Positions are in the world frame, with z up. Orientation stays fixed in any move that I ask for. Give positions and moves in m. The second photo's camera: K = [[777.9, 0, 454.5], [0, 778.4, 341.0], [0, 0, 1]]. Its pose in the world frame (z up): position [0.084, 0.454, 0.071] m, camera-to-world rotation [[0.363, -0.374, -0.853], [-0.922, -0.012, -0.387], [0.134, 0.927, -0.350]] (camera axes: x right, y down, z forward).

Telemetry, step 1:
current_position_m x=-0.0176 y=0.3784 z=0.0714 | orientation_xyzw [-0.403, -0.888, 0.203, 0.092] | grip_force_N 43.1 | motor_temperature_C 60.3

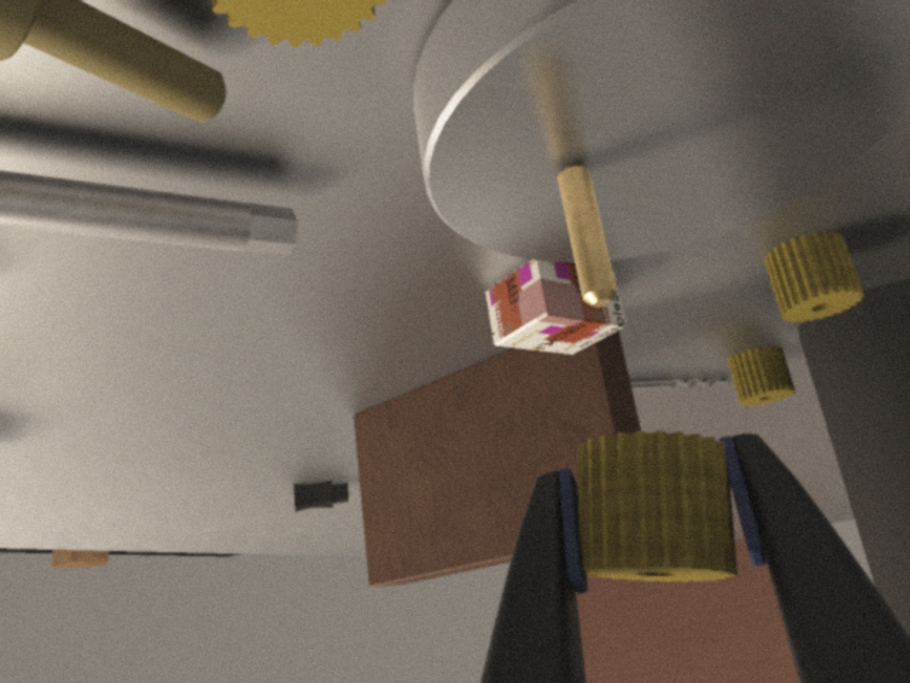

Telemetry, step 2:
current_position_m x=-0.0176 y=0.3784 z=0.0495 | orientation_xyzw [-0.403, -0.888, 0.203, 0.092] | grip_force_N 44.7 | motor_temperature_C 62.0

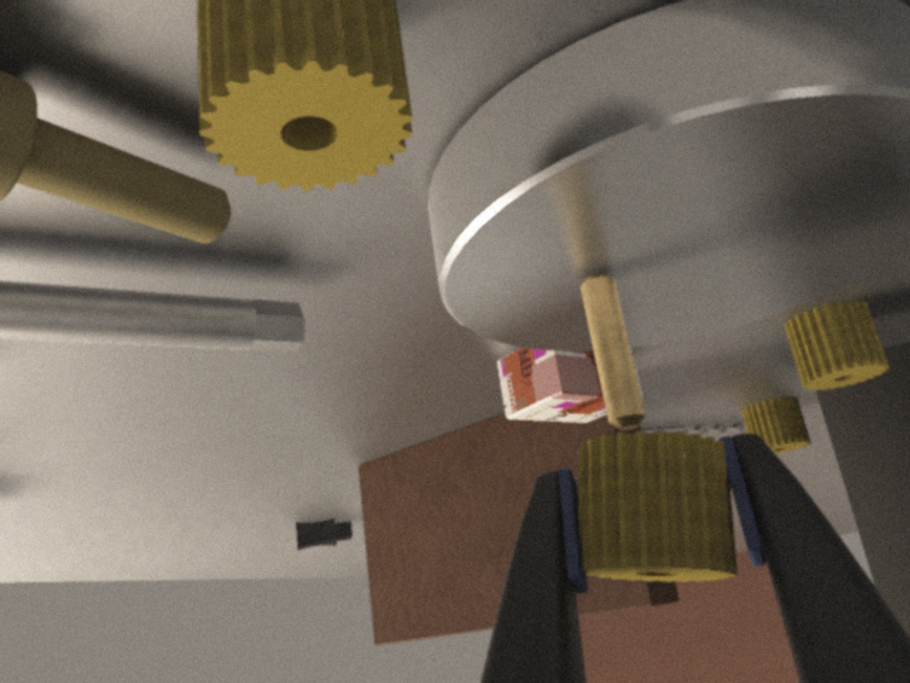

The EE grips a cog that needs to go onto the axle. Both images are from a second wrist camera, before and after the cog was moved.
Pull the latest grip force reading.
44.7 N

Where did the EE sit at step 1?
x=-0.0176 y=0.3784 z=0.0714

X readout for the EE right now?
-0.0176
